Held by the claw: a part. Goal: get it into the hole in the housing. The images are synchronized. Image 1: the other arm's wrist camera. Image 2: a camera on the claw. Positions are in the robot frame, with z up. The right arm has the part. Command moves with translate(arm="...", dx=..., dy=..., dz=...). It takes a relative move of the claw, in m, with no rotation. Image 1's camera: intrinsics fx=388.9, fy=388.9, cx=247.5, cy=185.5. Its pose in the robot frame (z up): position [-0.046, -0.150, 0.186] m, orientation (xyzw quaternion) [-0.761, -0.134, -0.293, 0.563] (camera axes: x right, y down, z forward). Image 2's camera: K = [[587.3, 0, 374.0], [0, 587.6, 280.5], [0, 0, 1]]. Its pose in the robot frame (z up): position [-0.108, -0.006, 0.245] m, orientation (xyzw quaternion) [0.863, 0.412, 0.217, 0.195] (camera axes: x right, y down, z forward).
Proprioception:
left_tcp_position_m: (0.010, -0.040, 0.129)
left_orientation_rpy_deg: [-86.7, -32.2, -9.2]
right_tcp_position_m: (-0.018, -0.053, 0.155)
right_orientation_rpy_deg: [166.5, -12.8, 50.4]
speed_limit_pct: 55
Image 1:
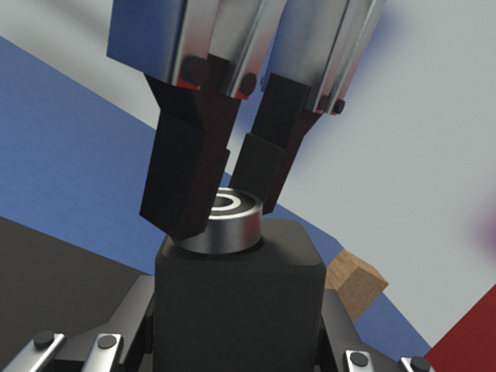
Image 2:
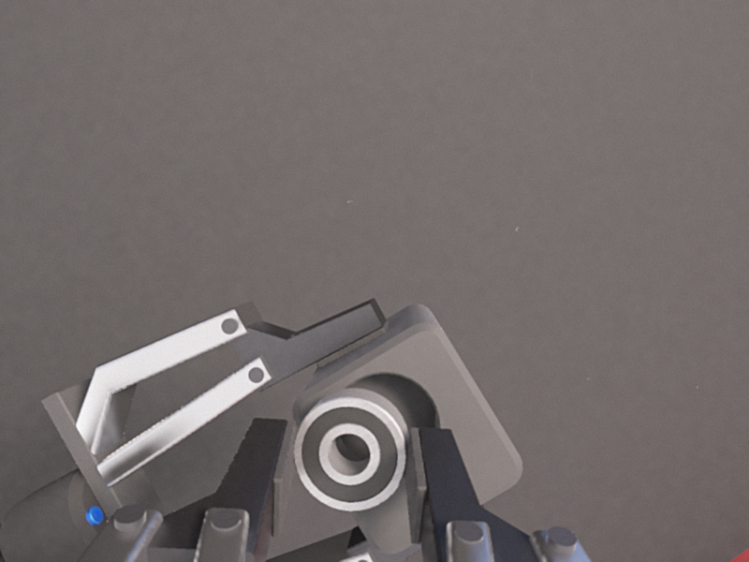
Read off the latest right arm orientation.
[166.5, -12.8, 50.4]

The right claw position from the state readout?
(-0.018, -0.053, 0.155)

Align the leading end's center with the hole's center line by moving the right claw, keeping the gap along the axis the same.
translate(arm="right", dx=0.002, dy=0.007, dz=0.001)
